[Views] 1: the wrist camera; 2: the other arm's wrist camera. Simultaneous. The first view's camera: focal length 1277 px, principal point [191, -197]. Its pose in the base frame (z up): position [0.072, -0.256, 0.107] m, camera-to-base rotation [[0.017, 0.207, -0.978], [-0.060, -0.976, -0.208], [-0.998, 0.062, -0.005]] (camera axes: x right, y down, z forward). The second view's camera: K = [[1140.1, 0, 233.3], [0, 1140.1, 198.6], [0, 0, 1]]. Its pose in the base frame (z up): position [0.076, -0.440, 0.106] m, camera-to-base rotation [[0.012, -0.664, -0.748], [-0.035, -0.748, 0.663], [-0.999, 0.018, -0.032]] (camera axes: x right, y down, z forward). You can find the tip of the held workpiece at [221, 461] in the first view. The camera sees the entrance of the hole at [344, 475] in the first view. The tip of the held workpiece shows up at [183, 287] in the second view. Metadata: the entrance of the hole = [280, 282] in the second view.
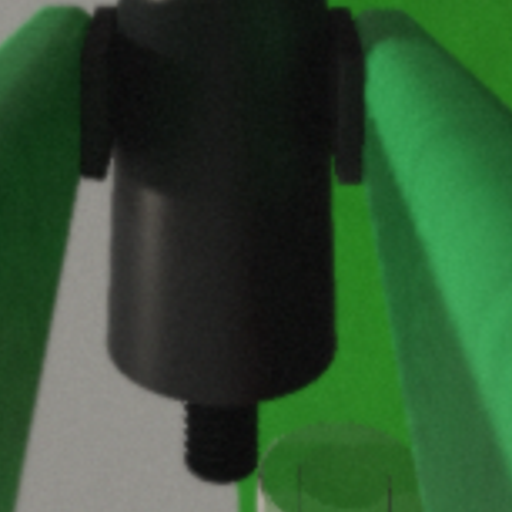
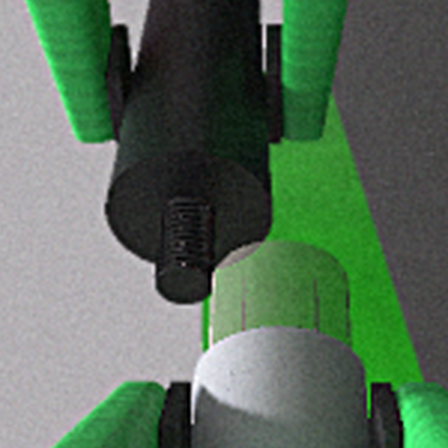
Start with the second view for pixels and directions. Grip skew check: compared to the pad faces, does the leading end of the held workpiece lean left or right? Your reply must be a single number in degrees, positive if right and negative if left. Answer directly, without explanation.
0
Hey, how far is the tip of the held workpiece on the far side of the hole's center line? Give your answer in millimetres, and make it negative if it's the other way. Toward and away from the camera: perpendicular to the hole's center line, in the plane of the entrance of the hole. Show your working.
The second view: leading end at [183, 287], hole at [280, 282]
The first view: leading end at [221, 461], hole at [344, 475]
Let g be the gap along the axis, d the offset away from the second view's camera, and s the offset to the right in the second view
s ≈ -12.5 mm
In the second view it looks -0.6 mm out along the axis: 0.77 g - 0.64 d - 0.03 s = -0.6
In the first view it looks 0.2 mm out along the axis: 0.8 g + 0.6 d + 0.1 s = 0.2
Solving: g = 0.4 mm, d = 1.9 mm
Answer: 1.9
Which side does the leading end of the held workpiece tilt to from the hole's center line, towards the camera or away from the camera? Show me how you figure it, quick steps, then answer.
Leading end at [183, 287]
50 mm back along its center line: [201, 57]
If it were straight, that would be at [201, 46]
The difference has a component of 11.0 px away from the camera
At about 4.84 px/mm, that's 11.0 / 4.84 = 2.3 mm
Its tail end leans asin(2.3 / 50) = 3° that way, so its leading end points towards the camera
Answer: Towards
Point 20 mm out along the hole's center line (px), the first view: [349, 294]
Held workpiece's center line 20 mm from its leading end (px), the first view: [221, 277]
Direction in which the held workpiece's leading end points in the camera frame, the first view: [0.00, 0.99, 0.13]
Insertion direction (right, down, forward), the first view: [0.00, 0.99, 0.17]
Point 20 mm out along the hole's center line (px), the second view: [279, 173]
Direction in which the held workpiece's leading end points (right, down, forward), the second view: [-0.02, 0.69, -0.72]
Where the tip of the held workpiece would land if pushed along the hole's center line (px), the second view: [183, 288]
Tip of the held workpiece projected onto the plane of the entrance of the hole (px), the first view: [221, 464]
